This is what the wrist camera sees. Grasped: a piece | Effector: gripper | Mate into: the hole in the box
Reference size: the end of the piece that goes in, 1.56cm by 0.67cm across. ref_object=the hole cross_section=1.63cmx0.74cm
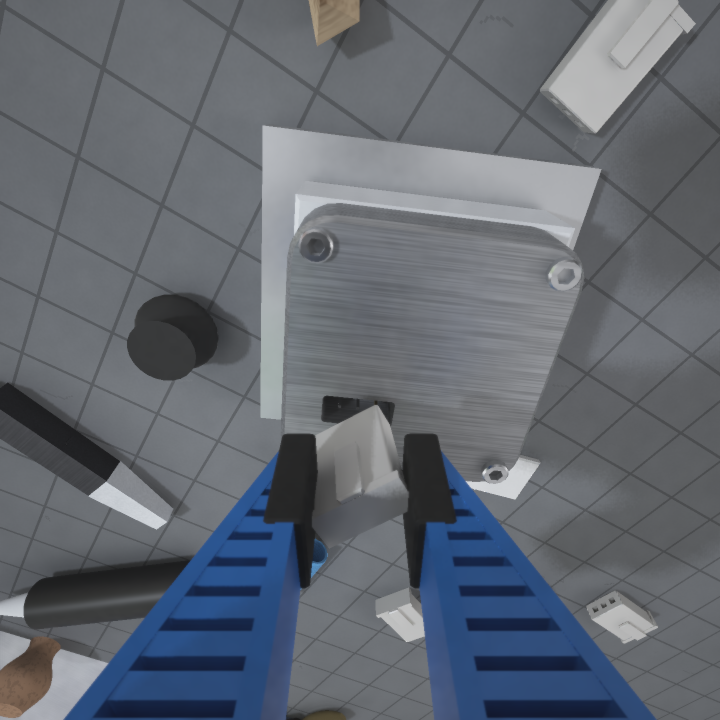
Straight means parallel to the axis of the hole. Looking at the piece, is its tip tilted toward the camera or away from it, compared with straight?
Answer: away
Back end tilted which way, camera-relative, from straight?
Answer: Toward the camera.
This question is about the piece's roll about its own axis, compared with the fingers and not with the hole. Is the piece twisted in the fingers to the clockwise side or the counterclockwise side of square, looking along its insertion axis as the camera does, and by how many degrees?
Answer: the counterclockwise side, 28 degrees
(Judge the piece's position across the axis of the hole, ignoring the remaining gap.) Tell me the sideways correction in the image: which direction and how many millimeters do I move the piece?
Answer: Right, 1.0 mm
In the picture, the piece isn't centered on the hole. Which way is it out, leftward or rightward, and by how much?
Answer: Leftward, 1.0 mm
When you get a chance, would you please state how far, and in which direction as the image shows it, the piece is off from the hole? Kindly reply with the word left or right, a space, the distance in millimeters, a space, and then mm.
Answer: left 1.0 mm
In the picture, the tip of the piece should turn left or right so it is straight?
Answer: right
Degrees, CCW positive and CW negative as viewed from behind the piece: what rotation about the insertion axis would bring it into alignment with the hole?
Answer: -35°
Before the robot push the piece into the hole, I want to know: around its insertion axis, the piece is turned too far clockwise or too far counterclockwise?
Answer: Too far counterclockwise
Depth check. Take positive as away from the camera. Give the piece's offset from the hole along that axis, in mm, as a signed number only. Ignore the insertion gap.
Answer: +1.4
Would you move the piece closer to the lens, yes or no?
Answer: Yes
